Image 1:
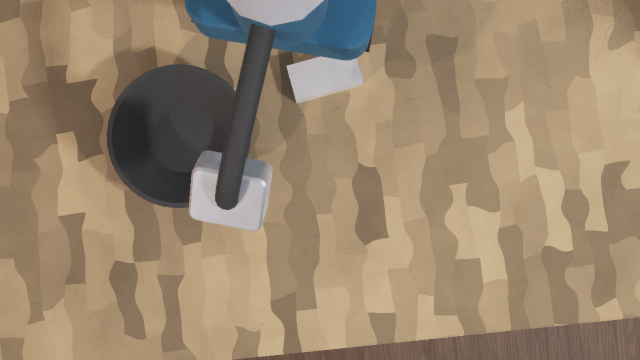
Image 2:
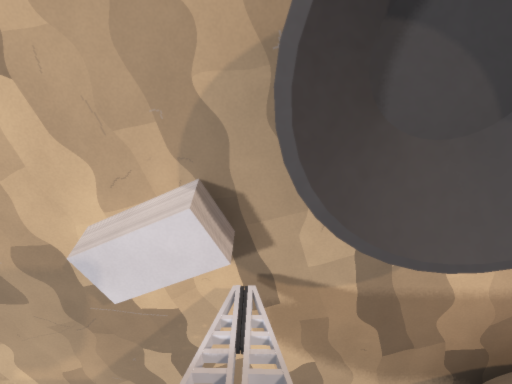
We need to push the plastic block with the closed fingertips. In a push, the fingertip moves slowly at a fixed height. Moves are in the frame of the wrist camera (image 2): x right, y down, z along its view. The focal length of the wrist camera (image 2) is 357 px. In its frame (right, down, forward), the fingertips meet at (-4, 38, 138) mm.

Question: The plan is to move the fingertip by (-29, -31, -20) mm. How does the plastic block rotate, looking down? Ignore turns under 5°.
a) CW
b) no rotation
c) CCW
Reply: c
